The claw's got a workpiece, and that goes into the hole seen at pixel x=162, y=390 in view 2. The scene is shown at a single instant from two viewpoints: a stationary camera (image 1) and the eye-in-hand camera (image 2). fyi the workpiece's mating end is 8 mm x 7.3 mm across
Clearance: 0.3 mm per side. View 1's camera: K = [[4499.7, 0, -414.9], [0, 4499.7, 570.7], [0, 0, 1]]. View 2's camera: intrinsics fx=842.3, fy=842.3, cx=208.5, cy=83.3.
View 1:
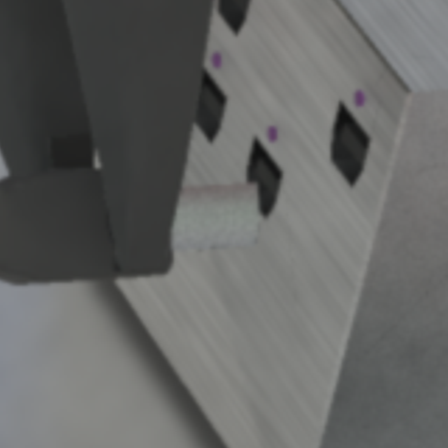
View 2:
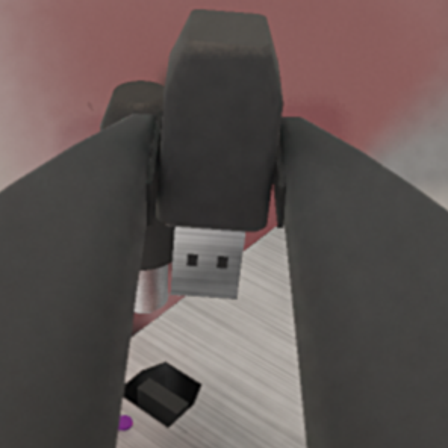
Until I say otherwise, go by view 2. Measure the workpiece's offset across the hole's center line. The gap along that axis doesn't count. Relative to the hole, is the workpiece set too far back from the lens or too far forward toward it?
Too far back from the lens, 6.7 mm.
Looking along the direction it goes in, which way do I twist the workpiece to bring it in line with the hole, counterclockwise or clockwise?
Twist it 38° clockwise.
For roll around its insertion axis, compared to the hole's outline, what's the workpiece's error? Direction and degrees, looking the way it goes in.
Counterclockwise 38°
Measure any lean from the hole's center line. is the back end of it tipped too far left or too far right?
right
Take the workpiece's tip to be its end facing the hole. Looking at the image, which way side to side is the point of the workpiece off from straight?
Left
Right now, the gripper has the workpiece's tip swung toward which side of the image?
Left
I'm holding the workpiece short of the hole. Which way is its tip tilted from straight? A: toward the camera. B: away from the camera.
B
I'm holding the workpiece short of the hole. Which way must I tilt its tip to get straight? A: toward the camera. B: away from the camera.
A
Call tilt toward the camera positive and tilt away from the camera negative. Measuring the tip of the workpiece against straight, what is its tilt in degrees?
-2°
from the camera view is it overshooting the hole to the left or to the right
to the right
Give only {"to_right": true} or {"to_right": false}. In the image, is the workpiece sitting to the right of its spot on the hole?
{"to_right": true}
